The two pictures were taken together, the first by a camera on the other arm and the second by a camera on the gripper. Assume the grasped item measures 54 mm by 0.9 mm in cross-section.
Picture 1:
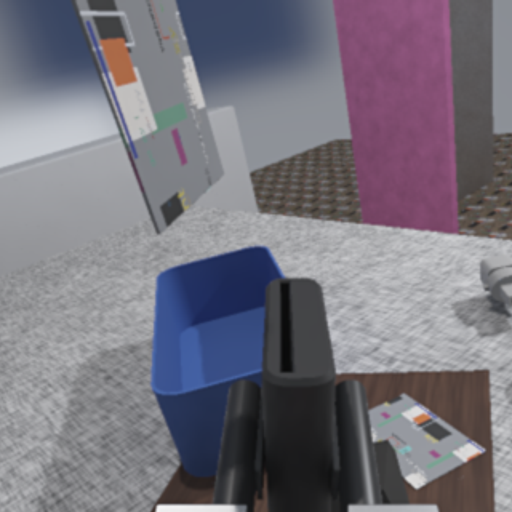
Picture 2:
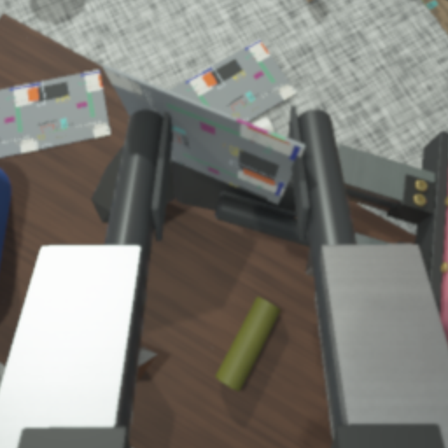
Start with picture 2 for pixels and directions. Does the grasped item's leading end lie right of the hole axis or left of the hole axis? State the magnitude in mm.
11.0 mm left
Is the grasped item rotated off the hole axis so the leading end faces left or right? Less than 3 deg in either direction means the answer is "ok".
ok
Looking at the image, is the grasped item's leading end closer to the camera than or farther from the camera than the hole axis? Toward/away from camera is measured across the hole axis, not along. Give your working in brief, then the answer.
Picture 2: leading end at (212, 175), hole at (241, 161)
Picture 1: leading end at (196, 200), hole at (285, 319)
Let g be the gap along the axis, d the offset away from picture 2's camera, and s the offset to the right in picture 2
s ≈ -11.0 mm
In picture 2 it looks -7.1 mm out along the axis: 0.43 g + 0.9 d + 0.04 s = -7.1
In picture 1 it looks 30.9 mm out along the axis: 0.9 g + 0.04 d - 0.43 s = 30.9
Solving: g = 30.0 mm, d = -21.8 mm
So: closer
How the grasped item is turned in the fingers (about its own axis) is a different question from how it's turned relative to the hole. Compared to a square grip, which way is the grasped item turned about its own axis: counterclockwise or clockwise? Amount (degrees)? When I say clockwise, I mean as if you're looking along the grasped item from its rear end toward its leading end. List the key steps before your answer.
Across its leading end, its midline runs from (152, 150) to (274, 201)
Square in the fingers, that would run from (145, 176) to (279, 175)
So it's rolled about 23° clockwise
So: 23 deg clockwise
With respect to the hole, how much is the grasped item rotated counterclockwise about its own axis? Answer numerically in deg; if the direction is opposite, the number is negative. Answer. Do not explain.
-10
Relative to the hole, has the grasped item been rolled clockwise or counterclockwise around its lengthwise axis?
clockwise
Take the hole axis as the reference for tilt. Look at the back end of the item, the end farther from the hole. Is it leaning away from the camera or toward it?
Toward it
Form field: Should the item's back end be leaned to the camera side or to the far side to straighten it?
The back end should be leaned 12° to the far side.
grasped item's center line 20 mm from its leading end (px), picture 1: (169, 117)
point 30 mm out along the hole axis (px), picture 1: (283, 208)
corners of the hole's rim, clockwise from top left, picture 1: (280, 280), (289, 280), (292, 371), (280, 371)
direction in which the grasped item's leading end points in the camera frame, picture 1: [0.22, 0.83, 0.52]
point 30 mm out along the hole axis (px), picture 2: (246, 130)
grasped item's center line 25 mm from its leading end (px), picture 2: (210, 161)
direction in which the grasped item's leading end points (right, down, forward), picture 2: [-0.01, 0.30, 0.95]
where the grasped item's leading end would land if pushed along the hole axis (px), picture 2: (210, 204)
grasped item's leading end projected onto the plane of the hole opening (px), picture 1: (206, 307)
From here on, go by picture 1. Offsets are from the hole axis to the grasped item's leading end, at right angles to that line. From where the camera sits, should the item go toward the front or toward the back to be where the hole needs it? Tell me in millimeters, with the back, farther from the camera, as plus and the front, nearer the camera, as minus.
-10.5 mm
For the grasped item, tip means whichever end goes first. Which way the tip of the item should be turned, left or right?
It should be turned to the left.
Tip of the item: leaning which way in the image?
Right
